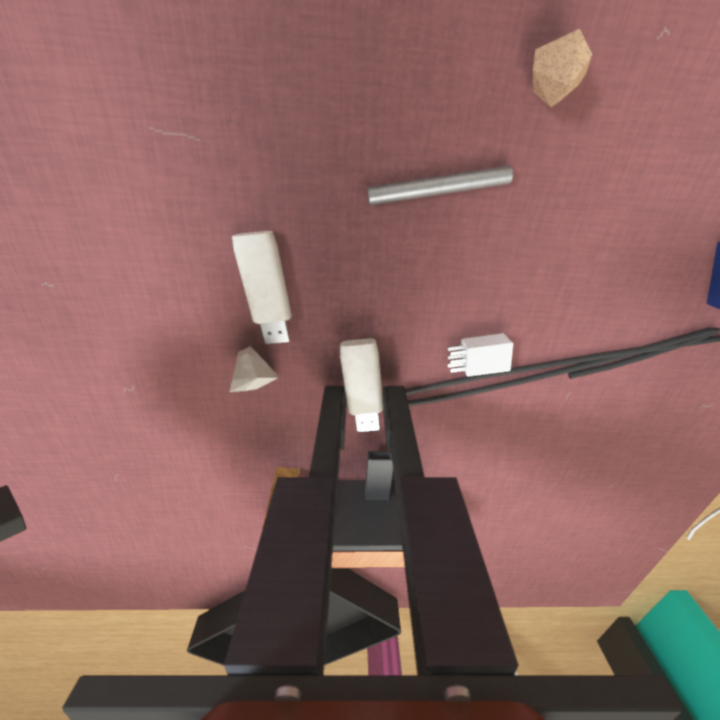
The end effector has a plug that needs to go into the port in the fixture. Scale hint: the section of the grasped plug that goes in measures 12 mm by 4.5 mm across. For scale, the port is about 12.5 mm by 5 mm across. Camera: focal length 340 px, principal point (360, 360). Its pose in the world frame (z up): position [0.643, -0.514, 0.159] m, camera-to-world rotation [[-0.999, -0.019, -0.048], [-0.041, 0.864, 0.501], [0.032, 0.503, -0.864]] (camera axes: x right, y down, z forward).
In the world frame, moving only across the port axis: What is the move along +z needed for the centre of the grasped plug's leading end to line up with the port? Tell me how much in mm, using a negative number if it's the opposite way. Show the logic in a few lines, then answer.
Move right ≈ 8.4 mm, along [-0.99, 0.00, 0.13]
Move to the far side ≈ 2.9 mm, along [-0.13, 0.00, -0.99]
z: 8.4 × 0.13 + 2.9 × -0.99 = -1.8 mm
Answer: -1.8

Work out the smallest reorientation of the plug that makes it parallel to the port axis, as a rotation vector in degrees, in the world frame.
[-4, 0, -8]

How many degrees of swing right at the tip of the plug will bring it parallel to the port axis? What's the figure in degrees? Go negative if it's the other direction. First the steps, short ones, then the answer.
Tip at (368, 428)
50 mm back along its center line: (358, 346)
If it were straight, that would be at (373, 348)
The difference has a component of 15.7 px left
At about 2.06 px/mm, that's 15.7 / 2.06 = 7.6 mm
Its tail end leans asin(7.6 / 50) = 9° that way, so its tip points right
Answer: -9

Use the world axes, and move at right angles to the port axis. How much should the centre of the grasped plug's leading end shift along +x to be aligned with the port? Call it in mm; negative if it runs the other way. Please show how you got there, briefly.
Move right ≈ 8.4 mm, along [-0.99, 0.00, 0.13]
Move to the far side ≈ 2.9 mm, along [-0.13, 0.00, -0.99]
x: 8.4 × -0.99 + 2.9 × -0.13 = -8.7 mm
Answer: -8.7

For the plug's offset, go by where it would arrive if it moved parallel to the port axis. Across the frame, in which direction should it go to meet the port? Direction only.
right

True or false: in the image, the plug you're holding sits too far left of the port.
True

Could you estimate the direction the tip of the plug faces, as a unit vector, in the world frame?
[-0.15, 0.99, 0.07]

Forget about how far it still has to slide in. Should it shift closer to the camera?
No

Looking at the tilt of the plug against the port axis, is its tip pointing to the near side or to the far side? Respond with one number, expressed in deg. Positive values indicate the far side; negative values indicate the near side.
-3

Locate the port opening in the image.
(380, 455)

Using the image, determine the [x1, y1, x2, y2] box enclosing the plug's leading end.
[357, 424, 379, 431]

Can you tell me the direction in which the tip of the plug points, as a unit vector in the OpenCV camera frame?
[0.11, 0.89, 0.44]

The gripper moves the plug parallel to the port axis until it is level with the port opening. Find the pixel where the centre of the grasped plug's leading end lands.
(366, 457)
